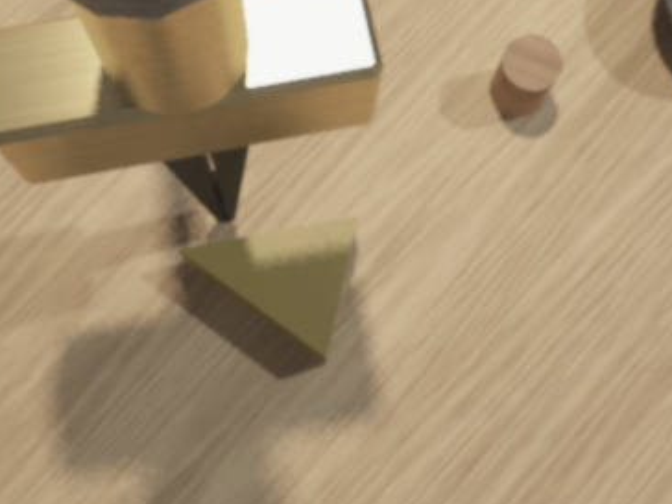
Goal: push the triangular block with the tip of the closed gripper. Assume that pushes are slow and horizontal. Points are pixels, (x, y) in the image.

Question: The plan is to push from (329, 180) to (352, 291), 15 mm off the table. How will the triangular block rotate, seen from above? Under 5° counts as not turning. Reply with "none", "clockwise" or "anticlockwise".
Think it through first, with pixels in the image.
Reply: In the image, it goes mostly down.
The center of mass is at (287, 279).
The push's line passes right of the center of mass.
Pushing down, right of the center of mass, turns it clockwise.
Answer: clockwise
